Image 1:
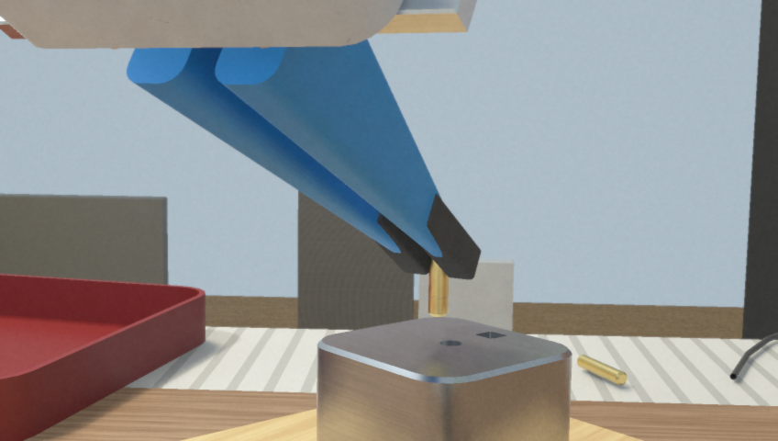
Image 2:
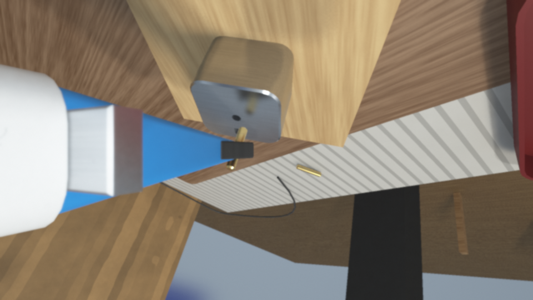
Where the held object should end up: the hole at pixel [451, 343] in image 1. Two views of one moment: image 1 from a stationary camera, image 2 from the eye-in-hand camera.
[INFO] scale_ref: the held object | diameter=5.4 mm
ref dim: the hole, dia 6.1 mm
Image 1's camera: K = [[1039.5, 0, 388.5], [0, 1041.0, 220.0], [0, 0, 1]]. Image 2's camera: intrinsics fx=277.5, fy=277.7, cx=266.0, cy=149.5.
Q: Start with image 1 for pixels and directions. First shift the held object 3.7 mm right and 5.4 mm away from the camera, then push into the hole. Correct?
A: Not yet. That move goes the wrong way. Shift the held object 3.7 mm right and 5.4 mm towards the camera. Then guide it straight in.
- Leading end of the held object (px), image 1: (438, 315)
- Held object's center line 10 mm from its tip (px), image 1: (438, 279)
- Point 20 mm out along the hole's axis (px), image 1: (452, 269)
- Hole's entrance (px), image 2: (236, 118)
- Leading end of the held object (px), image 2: (243, 128)
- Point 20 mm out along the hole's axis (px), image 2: (226, 144)
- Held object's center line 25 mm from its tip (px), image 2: (231, 163)
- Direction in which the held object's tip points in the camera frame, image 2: [0.23, -0.84, 0.48]
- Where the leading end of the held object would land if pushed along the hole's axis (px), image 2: (246, 120)
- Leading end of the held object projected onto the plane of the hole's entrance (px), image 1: (437, 338)
